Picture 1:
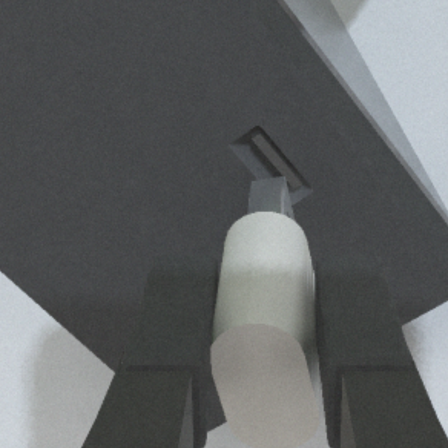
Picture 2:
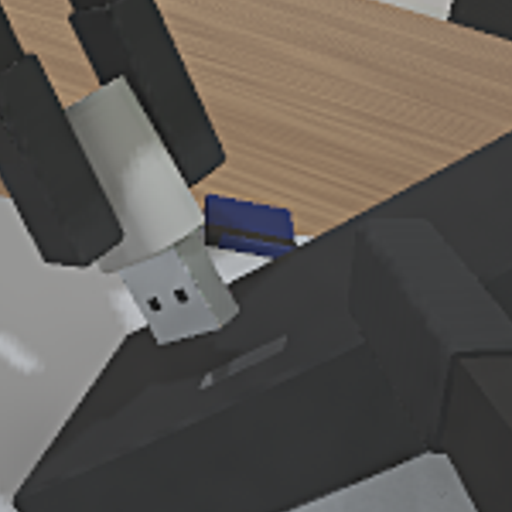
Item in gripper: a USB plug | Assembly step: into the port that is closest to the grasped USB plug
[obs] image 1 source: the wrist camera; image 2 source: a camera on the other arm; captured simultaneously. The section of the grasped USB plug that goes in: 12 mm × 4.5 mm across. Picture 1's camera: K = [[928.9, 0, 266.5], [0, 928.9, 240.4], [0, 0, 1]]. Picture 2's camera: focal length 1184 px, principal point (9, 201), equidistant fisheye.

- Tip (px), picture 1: (276, 217)
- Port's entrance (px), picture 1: (272, 168)
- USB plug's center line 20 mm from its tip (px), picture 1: (270, 311)
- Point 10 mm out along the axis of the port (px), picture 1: (272, 208)
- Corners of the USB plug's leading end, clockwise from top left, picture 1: (250, 180), (285, 175), (302, 252), (269, 256)
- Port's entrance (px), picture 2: (243, 362)
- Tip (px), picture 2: (200, 329)
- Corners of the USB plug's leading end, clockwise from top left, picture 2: (159, 346), (180, 329), (241, 311), (221, 329)
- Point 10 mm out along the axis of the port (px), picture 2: (202, 297)
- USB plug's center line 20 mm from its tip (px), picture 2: (122, 194)
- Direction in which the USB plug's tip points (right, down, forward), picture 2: [0.51, 0.86, 0.05]
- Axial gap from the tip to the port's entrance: 5.9 mm
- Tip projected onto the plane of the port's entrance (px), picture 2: (223, 366)
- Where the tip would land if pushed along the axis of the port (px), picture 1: (276, 193)

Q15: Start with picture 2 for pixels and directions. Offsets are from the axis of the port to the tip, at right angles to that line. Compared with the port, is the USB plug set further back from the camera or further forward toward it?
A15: Further back

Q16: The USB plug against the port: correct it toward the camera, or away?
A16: toward the camera

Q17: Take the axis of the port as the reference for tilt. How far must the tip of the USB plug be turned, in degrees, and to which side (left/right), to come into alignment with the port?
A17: 3 degrees, right

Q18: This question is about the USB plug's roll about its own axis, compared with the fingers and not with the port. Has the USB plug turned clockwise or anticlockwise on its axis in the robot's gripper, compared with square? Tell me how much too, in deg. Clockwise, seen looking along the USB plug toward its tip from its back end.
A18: Anticlockwise, 12°

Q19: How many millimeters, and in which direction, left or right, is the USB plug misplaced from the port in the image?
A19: 2.5 mm, left

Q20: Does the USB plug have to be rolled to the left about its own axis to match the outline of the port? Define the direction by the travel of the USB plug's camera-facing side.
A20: No
